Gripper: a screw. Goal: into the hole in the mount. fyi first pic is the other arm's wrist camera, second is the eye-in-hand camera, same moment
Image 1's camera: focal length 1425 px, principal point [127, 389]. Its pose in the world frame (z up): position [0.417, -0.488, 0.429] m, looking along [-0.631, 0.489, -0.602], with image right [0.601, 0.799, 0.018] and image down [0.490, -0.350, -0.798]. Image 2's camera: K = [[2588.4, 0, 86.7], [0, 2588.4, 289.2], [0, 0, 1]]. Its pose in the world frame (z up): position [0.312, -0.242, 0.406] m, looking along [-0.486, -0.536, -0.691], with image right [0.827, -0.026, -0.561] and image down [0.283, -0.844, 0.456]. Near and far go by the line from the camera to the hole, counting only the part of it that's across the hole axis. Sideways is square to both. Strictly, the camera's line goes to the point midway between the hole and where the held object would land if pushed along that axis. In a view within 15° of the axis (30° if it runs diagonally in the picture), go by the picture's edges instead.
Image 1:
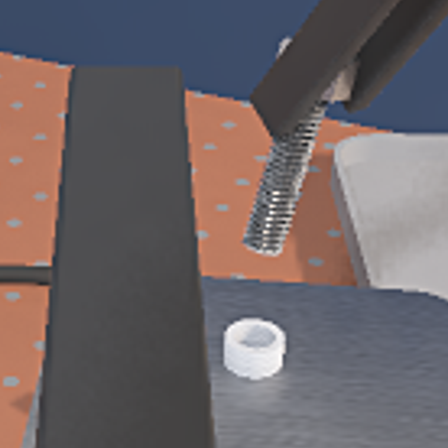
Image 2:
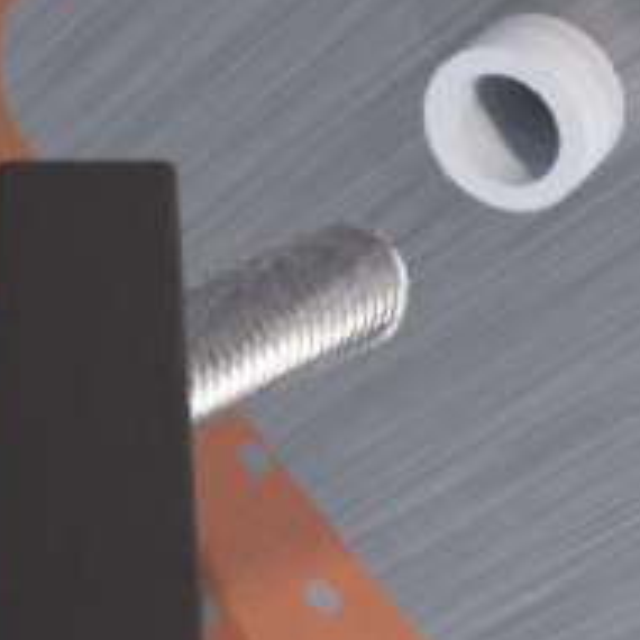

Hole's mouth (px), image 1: [255, 336]
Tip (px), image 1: [261, 247]
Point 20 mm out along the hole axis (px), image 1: [262, 250]
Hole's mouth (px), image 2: [503, 130]
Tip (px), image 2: [353, 283]
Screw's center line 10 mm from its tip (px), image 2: [271, 317]
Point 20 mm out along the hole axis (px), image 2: [355, 266]
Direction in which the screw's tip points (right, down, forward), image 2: [0.56, -0.20, 0.81]
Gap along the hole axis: 21.0 mm
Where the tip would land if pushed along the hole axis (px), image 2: [508, 140]
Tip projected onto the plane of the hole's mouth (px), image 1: [253, 338]
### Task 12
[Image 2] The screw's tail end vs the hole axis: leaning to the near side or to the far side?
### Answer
Near side
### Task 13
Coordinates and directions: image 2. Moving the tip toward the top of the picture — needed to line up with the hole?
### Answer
Yes
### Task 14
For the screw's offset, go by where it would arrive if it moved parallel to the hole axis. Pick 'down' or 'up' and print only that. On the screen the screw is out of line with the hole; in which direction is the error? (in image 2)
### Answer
down
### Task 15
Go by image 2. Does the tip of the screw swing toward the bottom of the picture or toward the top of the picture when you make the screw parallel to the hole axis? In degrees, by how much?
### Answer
Up, 10°
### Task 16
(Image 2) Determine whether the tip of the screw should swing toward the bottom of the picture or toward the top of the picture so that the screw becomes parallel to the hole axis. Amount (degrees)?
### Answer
Up, 10°
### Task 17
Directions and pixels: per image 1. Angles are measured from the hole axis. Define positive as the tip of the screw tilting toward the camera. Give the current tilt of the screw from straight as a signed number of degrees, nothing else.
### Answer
12
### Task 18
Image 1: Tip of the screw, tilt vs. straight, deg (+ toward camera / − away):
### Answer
12°
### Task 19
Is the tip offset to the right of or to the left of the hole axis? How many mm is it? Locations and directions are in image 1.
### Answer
Left, 0.2 mm
